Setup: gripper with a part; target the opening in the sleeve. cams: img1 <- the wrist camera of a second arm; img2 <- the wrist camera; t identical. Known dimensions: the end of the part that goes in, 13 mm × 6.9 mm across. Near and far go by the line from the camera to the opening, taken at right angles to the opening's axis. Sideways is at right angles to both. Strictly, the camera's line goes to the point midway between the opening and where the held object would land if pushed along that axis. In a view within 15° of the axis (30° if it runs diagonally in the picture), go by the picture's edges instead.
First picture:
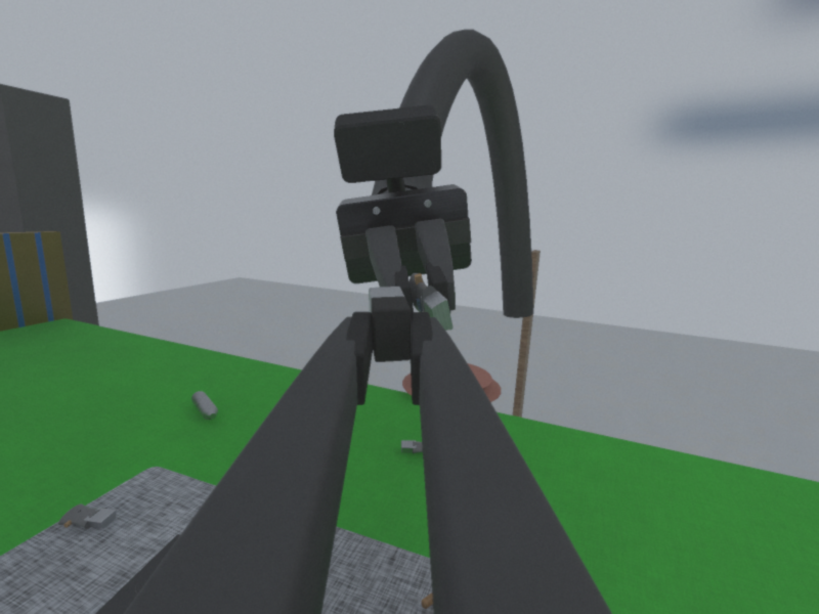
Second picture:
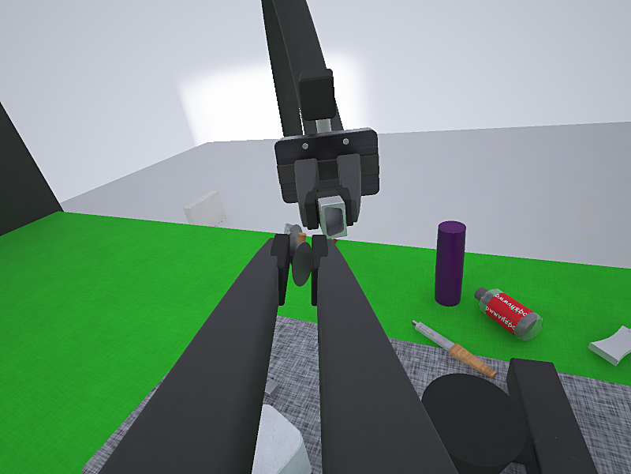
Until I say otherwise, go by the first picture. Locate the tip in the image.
[442, 317]
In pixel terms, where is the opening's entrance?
[384, 309]
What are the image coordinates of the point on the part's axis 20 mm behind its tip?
[426, 300]
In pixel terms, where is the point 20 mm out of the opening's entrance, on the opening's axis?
[379, 293]
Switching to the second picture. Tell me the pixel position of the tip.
[290, 236]
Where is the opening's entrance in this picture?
[334, 221]
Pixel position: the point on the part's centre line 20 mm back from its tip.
[297, 253]
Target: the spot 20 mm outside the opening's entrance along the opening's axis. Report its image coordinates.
[342, 237]
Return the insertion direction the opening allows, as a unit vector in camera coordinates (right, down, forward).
[-0.11, -0.38, 0.92]
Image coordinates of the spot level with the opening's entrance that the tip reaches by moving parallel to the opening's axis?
[290, 235]
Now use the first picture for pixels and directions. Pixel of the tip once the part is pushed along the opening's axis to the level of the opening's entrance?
[442, 317]
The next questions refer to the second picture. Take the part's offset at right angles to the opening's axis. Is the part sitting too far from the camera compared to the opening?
Yes
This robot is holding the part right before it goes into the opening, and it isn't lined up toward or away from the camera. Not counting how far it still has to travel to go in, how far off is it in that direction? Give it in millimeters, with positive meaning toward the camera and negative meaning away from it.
-1.0 mm
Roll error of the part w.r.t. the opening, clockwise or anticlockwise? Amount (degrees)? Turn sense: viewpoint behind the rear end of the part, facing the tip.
Clockwise, 14.4°
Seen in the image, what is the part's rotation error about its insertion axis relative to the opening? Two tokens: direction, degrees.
clockwise 14.4
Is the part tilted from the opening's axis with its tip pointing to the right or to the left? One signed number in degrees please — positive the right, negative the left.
-6.2
